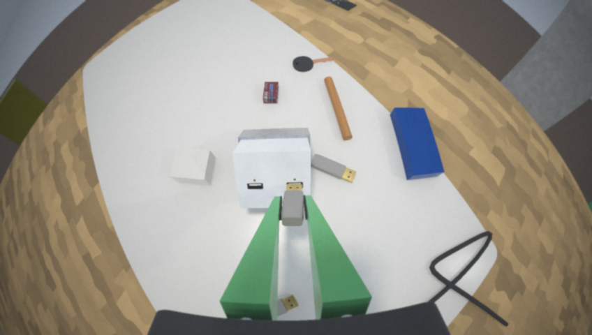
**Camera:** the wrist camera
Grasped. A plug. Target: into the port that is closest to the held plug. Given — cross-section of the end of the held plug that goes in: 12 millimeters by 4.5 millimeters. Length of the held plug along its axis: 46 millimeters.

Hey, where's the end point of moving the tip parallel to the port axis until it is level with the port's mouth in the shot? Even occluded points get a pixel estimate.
(294, 184)
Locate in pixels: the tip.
(294, 186)
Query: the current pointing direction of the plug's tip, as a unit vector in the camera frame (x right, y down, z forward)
[0.02, -0.40, 0.92]
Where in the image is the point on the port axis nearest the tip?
(294, 187)
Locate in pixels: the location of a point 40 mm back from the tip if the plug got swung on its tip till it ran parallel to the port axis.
(295, 216)
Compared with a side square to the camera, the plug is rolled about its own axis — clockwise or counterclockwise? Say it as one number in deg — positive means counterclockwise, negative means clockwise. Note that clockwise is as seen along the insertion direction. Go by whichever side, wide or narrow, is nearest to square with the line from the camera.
4
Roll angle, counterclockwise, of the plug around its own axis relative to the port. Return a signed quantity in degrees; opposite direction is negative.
0
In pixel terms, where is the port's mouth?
(294, 185)
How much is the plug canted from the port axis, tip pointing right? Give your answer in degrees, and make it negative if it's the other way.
3
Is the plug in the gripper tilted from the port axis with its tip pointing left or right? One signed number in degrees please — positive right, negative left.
3
